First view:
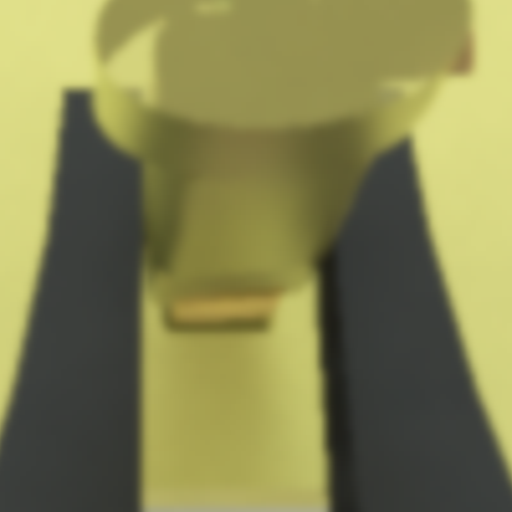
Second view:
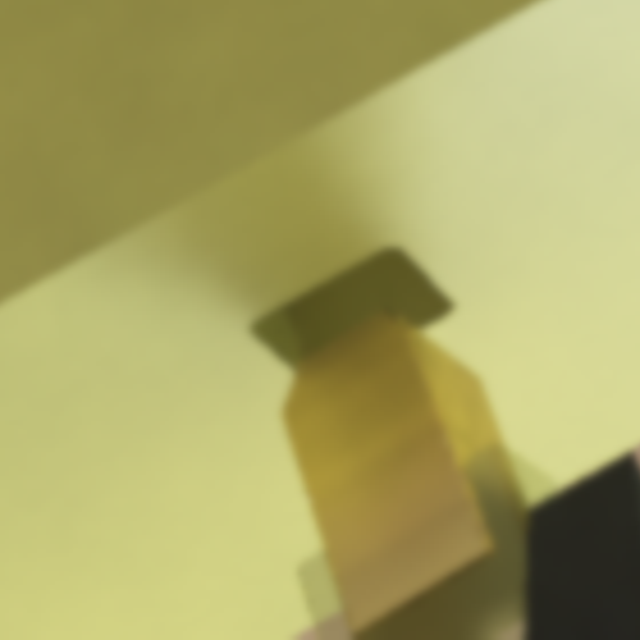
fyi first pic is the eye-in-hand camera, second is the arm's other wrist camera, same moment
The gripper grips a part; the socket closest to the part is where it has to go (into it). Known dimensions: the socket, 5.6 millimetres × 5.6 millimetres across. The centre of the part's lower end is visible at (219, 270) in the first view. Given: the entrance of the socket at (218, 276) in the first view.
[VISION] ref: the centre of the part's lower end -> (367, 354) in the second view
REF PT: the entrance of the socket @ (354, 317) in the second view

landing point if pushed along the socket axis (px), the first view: (218, 274)
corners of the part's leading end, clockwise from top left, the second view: (294, 365), (387, 307), (438, 343), (348, 400)
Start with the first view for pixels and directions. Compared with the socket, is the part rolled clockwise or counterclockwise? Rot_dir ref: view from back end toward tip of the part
counterclockwise
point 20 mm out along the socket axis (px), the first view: (234, 216)
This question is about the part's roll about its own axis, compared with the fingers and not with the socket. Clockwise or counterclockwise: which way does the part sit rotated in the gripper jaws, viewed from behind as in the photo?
Counterclockwise
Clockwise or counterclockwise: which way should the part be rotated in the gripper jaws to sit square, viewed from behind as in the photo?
Clockwise
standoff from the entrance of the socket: 1 mm
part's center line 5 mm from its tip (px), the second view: (416, 492)
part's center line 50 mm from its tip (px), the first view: (270, 75)
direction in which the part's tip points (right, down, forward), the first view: [-0.01, 0.17, 0.99]
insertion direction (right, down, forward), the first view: [-0.01, 0.17, 0.99]
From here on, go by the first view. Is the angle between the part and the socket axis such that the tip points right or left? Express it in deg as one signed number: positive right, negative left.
0
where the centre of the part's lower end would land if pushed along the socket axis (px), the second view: (355, 319)
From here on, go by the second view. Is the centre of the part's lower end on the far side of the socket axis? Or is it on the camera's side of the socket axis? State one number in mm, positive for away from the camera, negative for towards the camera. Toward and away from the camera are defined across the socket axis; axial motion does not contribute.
0
